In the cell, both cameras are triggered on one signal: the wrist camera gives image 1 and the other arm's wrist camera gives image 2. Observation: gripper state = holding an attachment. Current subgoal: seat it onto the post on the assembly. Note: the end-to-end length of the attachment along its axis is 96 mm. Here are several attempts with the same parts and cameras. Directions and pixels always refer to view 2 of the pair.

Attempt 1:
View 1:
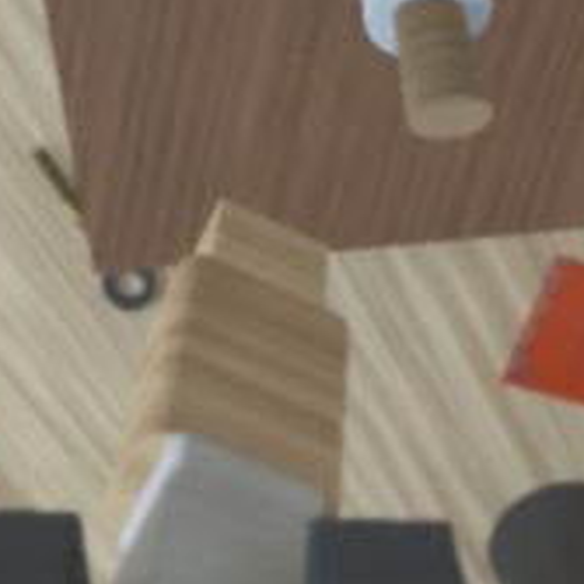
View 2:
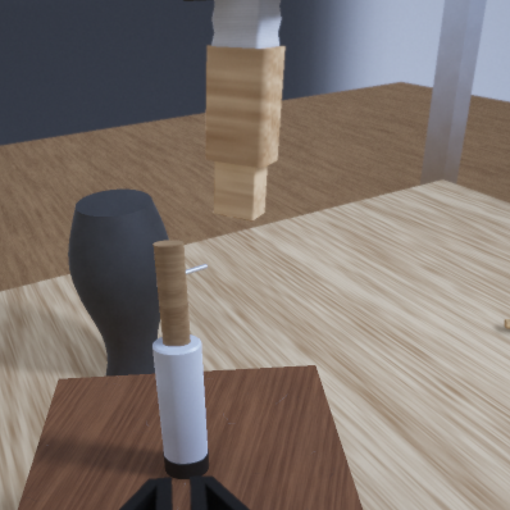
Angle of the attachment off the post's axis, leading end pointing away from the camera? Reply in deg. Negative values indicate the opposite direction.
-3
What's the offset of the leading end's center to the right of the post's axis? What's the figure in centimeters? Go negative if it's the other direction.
1.95
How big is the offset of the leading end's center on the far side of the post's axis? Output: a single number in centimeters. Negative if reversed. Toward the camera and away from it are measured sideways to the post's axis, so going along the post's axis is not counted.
1.11
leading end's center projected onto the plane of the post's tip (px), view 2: (239, 223)
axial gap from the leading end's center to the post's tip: 0.29 cm

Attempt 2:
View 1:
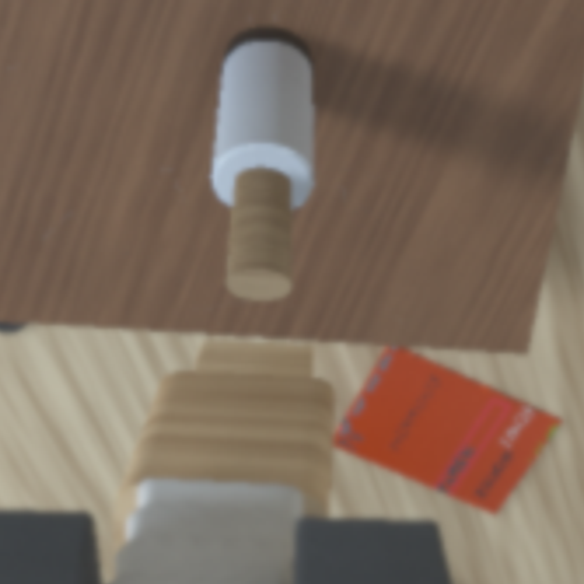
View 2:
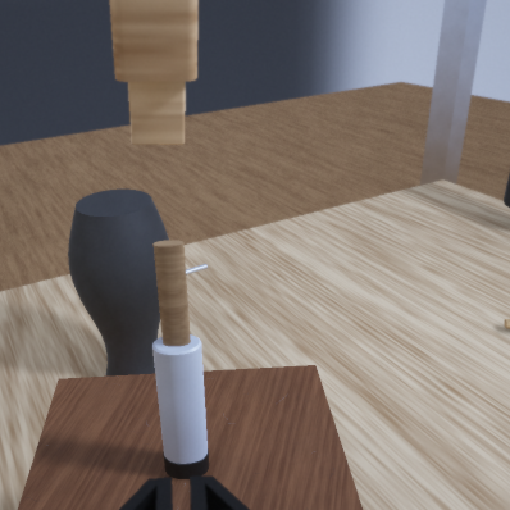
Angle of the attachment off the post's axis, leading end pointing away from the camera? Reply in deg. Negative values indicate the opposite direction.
11
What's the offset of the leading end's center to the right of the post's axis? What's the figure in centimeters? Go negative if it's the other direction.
-0.04
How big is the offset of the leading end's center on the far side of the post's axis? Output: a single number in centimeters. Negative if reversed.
-0.33
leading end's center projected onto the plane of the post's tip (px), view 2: (167, 248)
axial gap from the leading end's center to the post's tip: 2.91 cm

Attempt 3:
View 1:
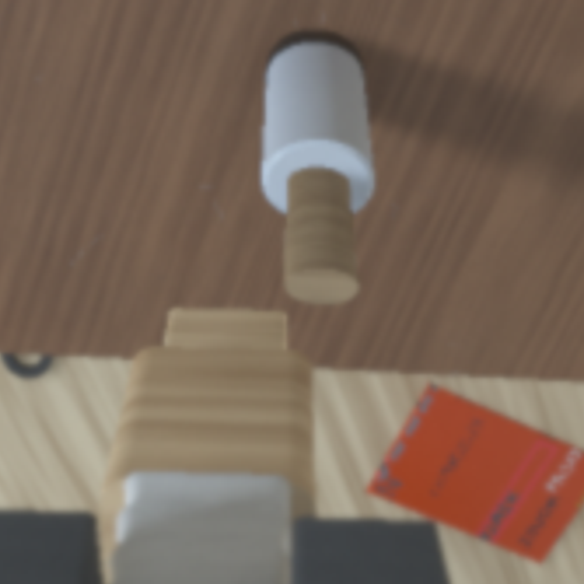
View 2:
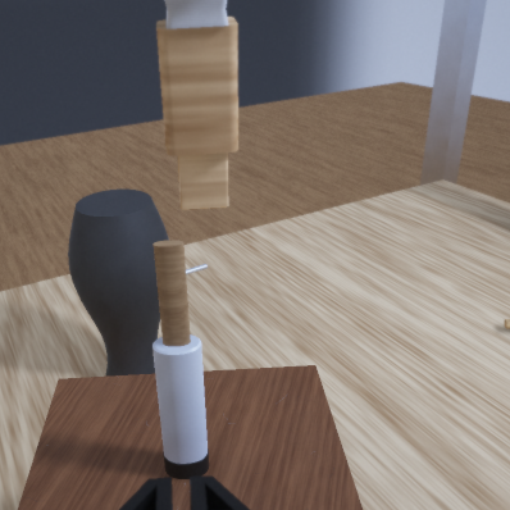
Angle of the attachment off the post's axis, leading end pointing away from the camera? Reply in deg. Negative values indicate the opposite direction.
4
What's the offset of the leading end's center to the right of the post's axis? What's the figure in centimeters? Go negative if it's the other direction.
1.00
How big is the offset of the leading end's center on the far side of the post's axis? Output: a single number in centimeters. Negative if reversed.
0.26
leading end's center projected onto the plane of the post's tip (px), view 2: (205, 236)
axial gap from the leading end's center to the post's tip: 0.99 cm

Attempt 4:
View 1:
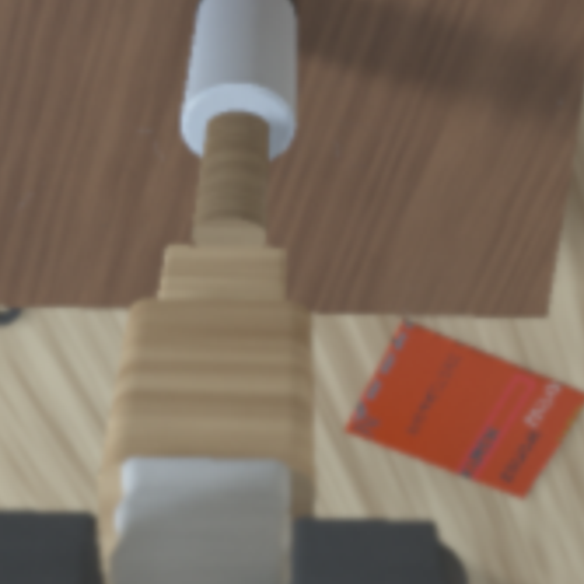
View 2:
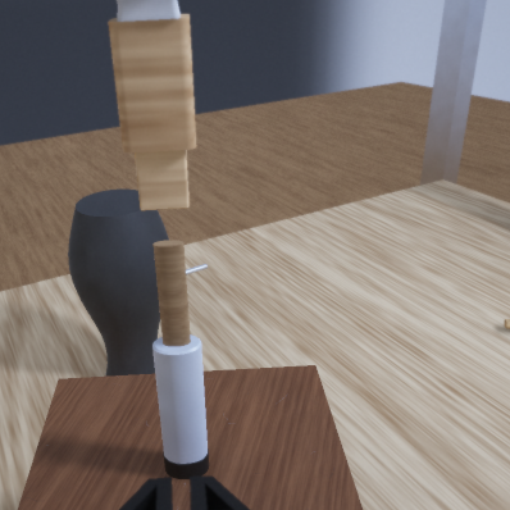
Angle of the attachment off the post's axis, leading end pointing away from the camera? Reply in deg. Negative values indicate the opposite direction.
0
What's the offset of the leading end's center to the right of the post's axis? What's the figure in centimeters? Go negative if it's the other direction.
0.00
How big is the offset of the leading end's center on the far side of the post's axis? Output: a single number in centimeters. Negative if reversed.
0.00
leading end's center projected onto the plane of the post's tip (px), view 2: (168, 243)
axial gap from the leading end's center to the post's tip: 1.11 cm

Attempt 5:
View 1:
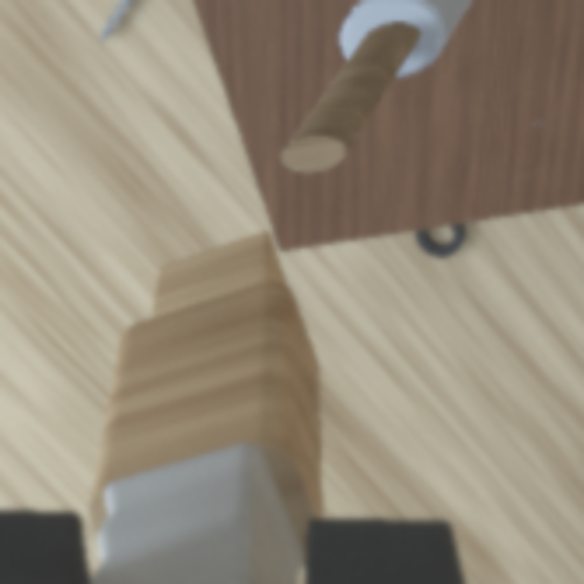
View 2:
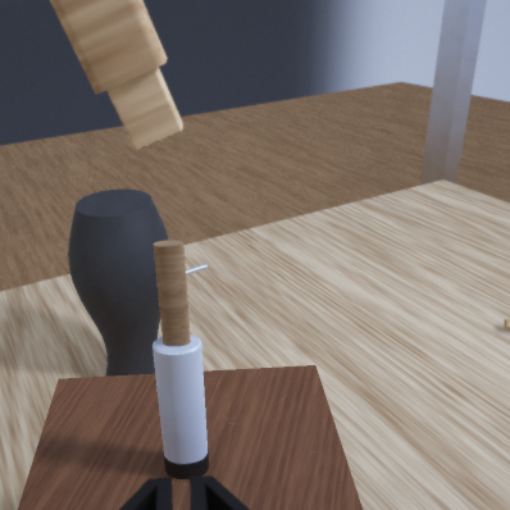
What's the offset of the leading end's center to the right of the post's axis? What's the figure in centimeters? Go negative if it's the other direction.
0.00
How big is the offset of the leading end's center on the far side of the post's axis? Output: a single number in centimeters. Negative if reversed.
0.00
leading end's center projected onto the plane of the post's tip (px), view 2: (168, 243)
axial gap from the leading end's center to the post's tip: 2.83 cm

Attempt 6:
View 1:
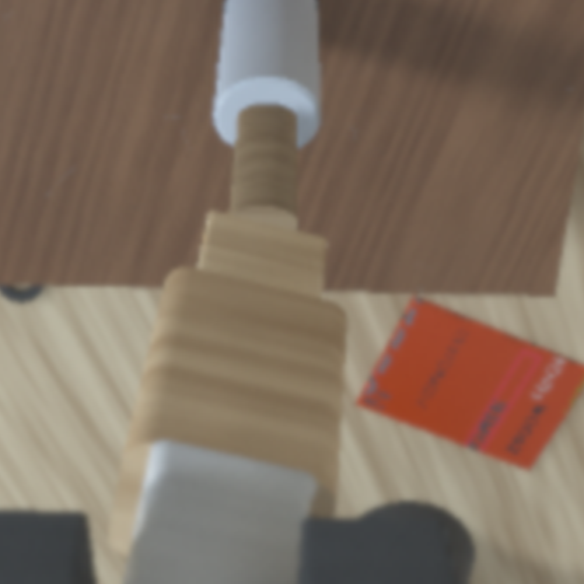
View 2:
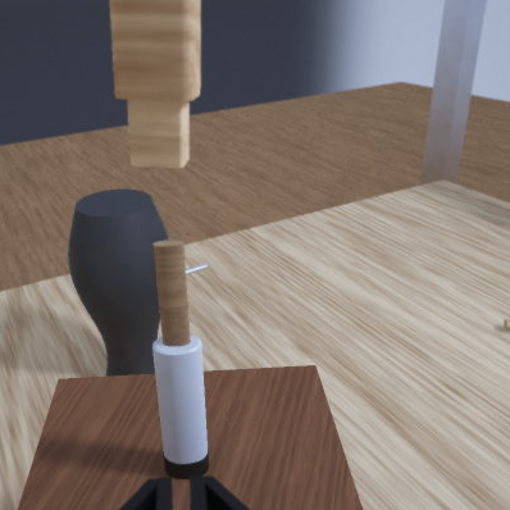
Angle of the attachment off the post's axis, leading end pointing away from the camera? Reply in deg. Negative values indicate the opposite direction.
-1
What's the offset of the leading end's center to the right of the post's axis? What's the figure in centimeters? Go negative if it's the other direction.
-0.04
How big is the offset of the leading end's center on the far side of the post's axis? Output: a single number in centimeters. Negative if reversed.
-0.72
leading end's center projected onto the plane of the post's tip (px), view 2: (168, 255)
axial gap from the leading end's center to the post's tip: 2.40 cm
